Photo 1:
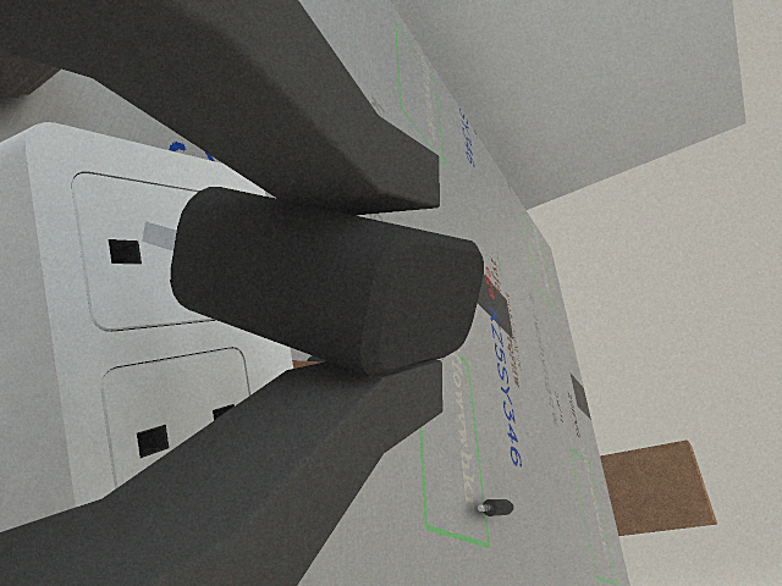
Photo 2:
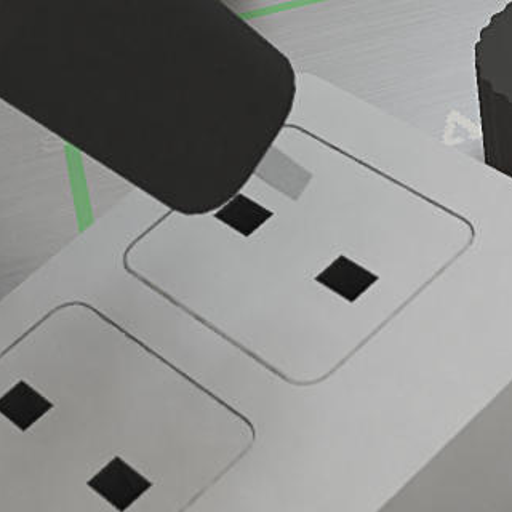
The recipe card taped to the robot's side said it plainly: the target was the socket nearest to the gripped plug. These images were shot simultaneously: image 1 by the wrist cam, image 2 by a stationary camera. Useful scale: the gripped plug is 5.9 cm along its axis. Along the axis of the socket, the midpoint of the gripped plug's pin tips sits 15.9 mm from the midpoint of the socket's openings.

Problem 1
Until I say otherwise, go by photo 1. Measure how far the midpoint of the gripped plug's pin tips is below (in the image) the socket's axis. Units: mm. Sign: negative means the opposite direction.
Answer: -1.7
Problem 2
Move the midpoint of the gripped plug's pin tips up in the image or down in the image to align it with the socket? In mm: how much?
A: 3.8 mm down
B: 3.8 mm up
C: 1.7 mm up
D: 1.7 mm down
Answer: D
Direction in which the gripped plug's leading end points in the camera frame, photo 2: [0.51, 0.31, 0.80]
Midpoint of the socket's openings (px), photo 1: (165, 253)
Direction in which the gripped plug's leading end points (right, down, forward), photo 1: [-0.86, -0.24, 0.45]
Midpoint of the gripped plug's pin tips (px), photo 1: (197, 236)
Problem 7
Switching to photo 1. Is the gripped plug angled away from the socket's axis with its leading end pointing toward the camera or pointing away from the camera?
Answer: Away
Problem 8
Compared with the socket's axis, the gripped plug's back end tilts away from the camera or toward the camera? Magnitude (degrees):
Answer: Toward, 8°
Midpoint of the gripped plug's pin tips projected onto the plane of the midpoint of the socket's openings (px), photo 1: (147, 251)
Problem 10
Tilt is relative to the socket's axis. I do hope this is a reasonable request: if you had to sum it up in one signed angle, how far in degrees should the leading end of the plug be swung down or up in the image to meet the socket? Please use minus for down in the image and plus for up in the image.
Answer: -23°
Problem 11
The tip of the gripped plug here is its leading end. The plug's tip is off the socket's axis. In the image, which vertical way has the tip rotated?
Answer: Up
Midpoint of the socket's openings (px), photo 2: (293, 245)
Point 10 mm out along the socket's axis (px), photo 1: (195, 244)
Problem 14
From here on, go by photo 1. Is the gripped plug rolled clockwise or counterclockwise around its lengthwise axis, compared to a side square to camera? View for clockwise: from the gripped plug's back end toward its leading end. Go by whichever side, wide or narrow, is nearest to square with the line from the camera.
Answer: Counterclockwise
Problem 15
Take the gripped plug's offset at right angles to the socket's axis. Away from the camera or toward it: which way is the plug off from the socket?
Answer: toward
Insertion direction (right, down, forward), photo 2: [0.23, 0.61, 0.76]
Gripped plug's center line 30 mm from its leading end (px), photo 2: (97, 45)
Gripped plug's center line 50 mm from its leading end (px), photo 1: (395, 291)
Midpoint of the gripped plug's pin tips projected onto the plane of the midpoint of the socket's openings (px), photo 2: (272, 229)
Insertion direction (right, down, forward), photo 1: [-0.88, 0.17, 0.44]
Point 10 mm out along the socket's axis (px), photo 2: (273, 196)
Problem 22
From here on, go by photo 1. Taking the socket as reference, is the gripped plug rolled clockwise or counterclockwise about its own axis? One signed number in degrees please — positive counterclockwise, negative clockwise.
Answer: -1
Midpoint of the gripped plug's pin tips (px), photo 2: (239, 149)
